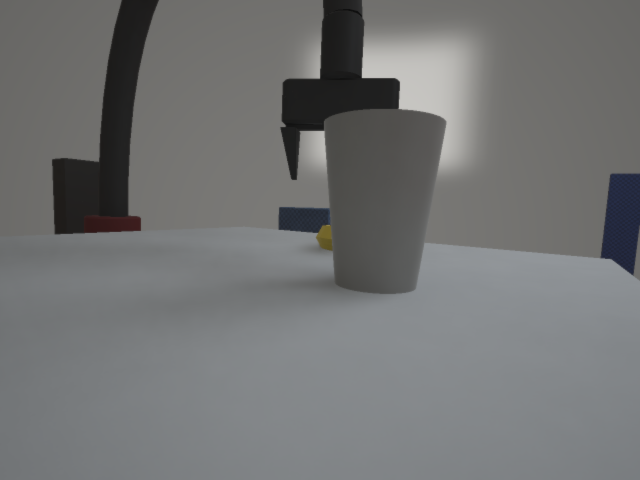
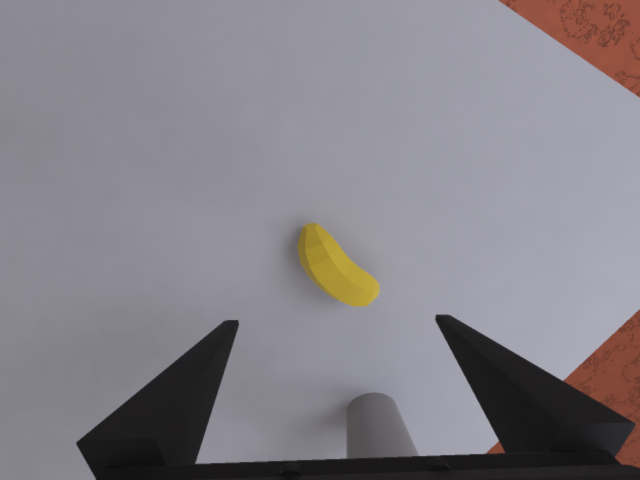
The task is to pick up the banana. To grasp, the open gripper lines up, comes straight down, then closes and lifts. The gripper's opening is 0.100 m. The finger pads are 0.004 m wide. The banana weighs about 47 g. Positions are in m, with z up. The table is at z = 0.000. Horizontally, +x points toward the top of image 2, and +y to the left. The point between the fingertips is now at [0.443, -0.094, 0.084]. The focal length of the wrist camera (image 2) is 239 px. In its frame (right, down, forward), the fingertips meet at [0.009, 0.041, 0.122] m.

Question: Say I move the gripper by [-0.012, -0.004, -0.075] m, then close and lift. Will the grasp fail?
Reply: No.

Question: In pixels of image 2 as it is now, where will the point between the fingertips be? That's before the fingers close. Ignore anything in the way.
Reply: [333, 272]

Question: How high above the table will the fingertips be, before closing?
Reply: 0.009 m
